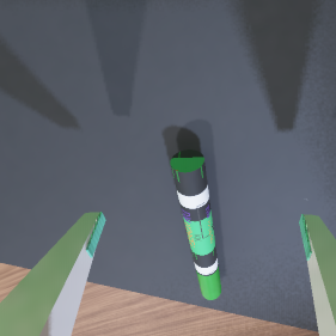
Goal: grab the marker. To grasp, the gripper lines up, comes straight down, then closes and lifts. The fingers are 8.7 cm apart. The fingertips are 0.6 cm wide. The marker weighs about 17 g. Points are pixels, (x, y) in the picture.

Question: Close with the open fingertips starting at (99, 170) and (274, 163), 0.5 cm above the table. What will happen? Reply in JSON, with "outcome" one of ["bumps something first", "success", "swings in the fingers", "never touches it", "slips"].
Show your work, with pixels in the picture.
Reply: Way in: clear.
The fingers overlap it by 1.1 cm from their tips.
Width at the pads: 1.5 cm
Once gripped, the pads press on it head-on.
Weight: about 17 g
Center of mass: (202, 242), 6.4 cm horizontally from the middle of where it's gripped
The pads can hold that.
Answer: {"outcome": "success"}
